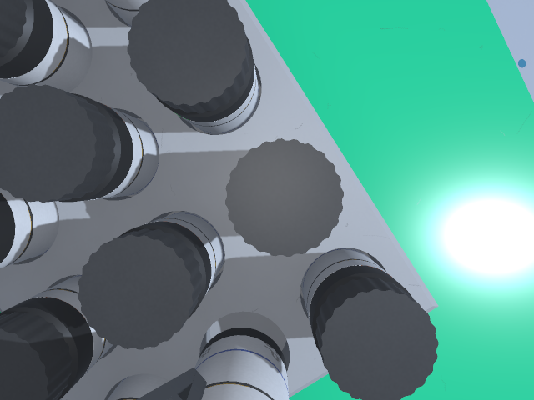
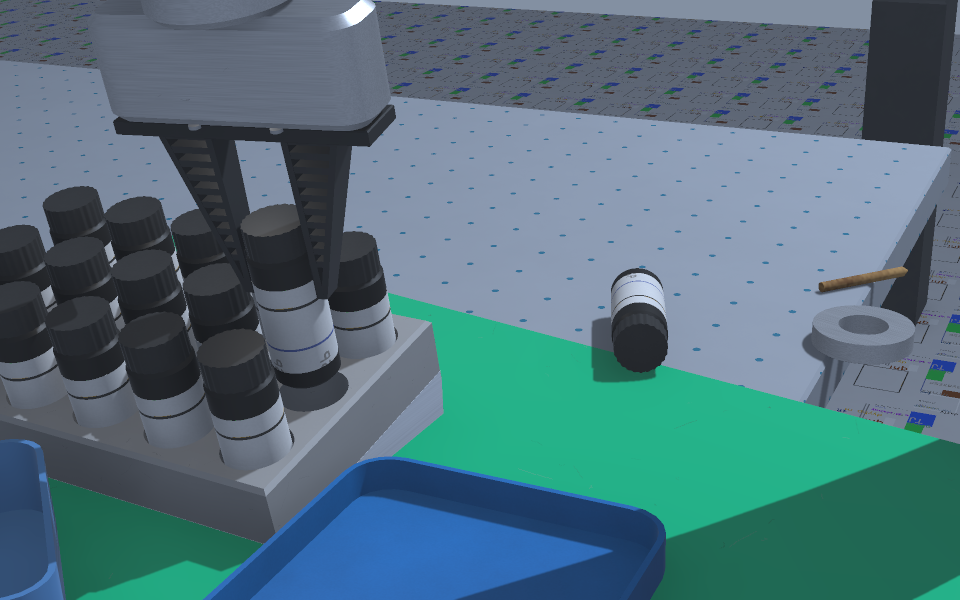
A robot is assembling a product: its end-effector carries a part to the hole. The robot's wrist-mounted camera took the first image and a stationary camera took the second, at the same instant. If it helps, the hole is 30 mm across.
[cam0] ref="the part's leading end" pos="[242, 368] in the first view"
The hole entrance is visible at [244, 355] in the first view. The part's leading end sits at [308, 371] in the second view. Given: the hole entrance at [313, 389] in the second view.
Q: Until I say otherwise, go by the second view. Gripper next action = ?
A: It's lined up and straight, so guide it straight in.
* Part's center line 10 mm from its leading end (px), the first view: [239, 383]
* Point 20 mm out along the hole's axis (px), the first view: [239, 383]
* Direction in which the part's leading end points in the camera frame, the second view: [0.12, 0.84, 0.52]
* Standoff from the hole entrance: 9 mm
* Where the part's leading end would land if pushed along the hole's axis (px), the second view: [313, 390]
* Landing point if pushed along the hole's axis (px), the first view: [244, 356]
